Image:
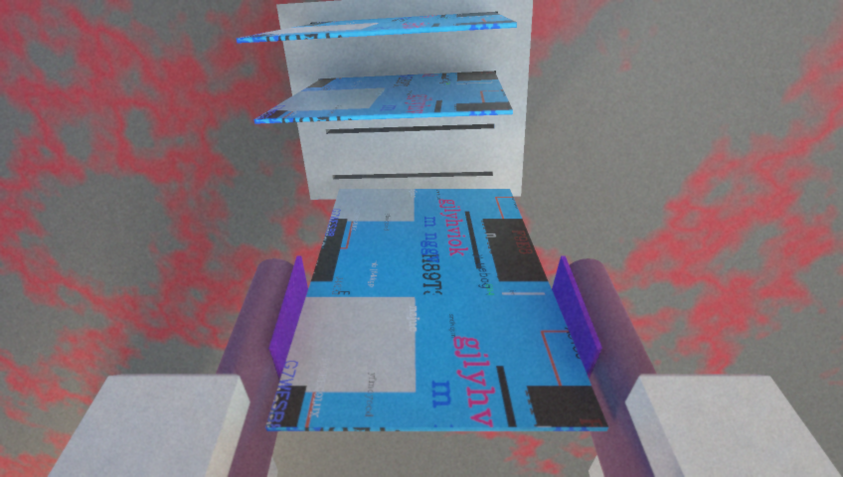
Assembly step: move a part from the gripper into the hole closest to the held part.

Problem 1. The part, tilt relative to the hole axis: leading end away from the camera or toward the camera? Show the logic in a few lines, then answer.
Leading end at (424, 189)
50 mm back along its center line: (429, 287)
If it were straight, that would be at (409, 274)
The difference has a component of 9.4 px away from the camera
At about 3.75 px/mm, that's 9.4 / 3.75 = 2.5 mm
Its back end leans asin(2.5 / 50) = 3° that way, so its leading end points toward the camera
So: Toward
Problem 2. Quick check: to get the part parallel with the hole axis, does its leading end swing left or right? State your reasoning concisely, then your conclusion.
Leading end at (424, 189)
50 mm back along its center line: (429, 287)
If it were straight, that would be at (409, 274)
The difference has a component of 22.8 px right
At about 4.49 px/mm, that's 22.8 / 4.49 = 5.1 mm
Its back end leans asin(5.1 / 50) = 6° that way, so its leading end points left
So: Right
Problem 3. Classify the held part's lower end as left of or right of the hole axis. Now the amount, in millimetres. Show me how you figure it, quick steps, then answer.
Leading end at (424, 189), hole at (411, 175)
Gap along the axis ≈ 10.8 mm
Pushed straight in, it lands at (426, 177)
Its miss has a component of 15.6 px right
Scale that way ≈ 2.96 px/mm
Offset = 15.6 / 2.96 = 5.3 mm
So: Right, 5.3 mm
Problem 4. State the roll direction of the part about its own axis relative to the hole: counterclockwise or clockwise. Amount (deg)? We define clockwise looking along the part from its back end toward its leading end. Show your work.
Across its leading end, its midline runs from (343, 189) to (505, 189)
Matched to the hole, that would run from (344, 194) to (505, 185)
So it's rolled about 3° clockwise
So: Clockwise, 3°
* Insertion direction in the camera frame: [0.09, -0.48, 0.87]
